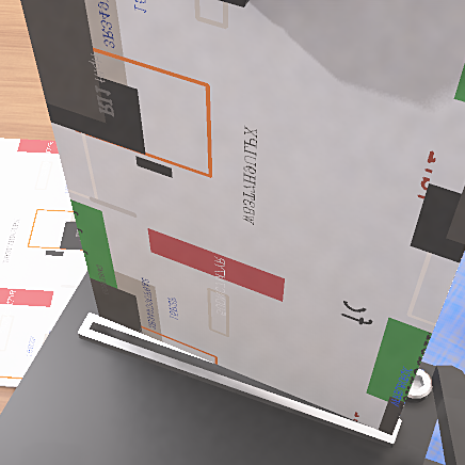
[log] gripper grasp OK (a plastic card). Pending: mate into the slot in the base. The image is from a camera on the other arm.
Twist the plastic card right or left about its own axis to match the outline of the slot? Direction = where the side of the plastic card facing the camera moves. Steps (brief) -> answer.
Across its tip, its midline runs from (107,318) to (384,430)
Matched to the slot, that would run from (103,324) to (387,422)
So it's rolled about 3° left
=> right
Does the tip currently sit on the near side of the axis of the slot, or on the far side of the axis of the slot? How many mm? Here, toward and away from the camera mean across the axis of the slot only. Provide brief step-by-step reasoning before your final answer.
Tip at (239,371), slot at (233,374)
Gap along the axis ≈ 2.3 mm
Pushed straight in, it lands at (239,378)
Its miss has a component of 3.8 px to the near side
Scale that way ≈ 5.07 px/mm
Offset = 3.8 / 5.07 = 0.7 mm
=> near side, 0.7 mm
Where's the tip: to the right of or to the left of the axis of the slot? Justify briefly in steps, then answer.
Tip at (239,371), slot at (233,374)
Gap along the axis ≈ 2.3 mm
Pushed straight in, it lands at (239,378)
Its miss has a component of 6.2 px right
Scale that way ≈ 5.86 px/mm
Offset = 6.2 / 5.86 = 1.1 mm
=> right
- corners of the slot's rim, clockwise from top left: (95,322), (386,423), (383,431), (91,330)
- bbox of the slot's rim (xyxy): [91, 322, 386, 431]
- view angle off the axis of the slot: 30°
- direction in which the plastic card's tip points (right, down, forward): [0.04, 0.49, 0.87]
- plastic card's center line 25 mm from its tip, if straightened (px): (241,282)
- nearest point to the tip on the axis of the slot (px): (233,367)
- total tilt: 0°
